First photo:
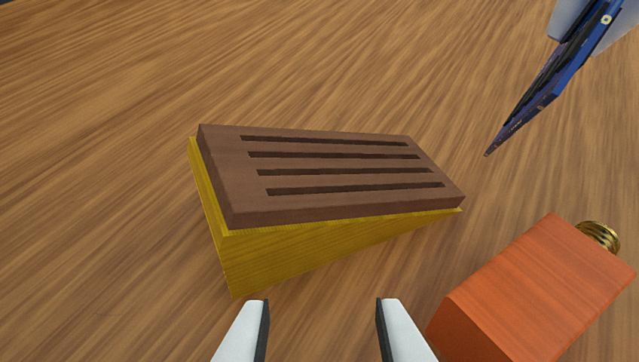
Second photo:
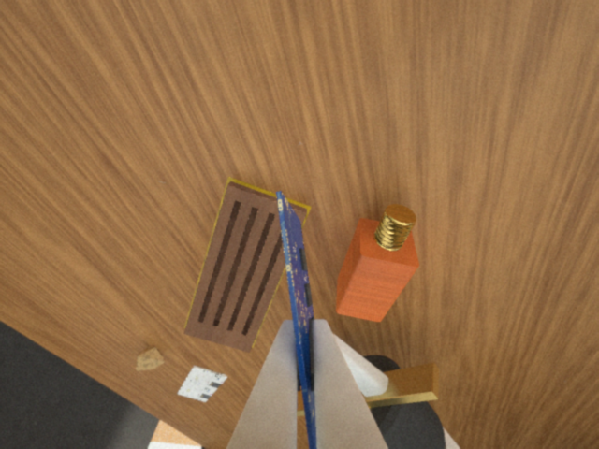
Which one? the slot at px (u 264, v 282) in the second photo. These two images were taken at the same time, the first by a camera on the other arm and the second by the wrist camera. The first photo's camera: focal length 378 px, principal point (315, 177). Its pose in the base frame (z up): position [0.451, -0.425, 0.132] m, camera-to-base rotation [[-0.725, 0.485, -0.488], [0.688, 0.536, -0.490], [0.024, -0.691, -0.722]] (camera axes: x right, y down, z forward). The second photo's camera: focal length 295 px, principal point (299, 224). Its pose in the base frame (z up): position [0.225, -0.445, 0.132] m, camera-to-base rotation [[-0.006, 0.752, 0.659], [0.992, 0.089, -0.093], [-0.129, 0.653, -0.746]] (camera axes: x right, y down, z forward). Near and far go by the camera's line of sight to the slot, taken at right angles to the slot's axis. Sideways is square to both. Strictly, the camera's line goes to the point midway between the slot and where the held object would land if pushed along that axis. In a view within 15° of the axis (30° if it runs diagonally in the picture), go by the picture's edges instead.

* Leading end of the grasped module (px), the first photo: (507, 136)
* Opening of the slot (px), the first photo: (369, 187)
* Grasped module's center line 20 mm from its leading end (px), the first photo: (544, 81)
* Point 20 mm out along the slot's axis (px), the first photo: (394, 145)
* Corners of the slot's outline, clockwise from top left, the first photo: (266, 188), (441, 181), (446, 186), (269, 195)
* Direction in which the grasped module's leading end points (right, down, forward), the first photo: [-0.54, 0.84, 0.06]
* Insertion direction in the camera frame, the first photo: [-0.35, 0.75, 0.57]
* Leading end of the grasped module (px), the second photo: (311, 310)
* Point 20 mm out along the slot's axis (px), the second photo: (260, 302)
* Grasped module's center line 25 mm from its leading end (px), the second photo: (306, 317)
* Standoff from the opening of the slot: 40.5 mm
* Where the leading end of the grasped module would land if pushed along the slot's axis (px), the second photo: (309, 266)
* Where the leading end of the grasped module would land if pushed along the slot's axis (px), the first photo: (438, 224)
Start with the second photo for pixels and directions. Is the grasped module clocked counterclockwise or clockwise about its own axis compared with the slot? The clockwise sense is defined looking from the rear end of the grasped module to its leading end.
Counterclockwise
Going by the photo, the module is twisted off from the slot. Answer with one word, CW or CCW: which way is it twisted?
CCW
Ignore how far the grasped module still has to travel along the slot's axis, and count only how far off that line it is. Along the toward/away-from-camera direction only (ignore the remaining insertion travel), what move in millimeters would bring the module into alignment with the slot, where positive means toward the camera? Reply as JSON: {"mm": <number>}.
{"mm": -13.4}
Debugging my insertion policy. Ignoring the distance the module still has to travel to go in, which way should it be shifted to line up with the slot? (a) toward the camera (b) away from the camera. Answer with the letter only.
b
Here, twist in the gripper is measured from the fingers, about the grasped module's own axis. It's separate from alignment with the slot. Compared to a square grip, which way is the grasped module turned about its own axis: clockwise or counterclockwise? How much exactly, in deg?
7 degrees counterclockwise
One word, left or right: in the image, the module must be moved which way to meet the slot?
left
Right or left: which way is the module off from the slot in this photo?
It's off to the right.
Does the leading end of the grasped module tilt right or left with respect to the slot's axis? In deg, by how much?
9 degrees right
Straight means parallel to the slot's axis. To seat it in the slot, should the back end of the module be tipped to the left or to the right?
right
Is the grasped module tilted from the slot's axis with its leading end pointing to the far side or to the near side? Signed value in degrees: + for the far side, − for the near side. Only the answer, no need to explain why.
31
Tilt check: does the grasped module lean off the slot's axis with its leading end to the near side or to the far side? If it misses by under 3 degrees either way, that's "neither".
Far side
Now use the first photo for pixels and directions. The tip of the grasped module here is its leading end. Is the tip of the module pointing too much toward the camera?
Yes
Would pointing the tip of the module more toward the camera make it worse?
Yes
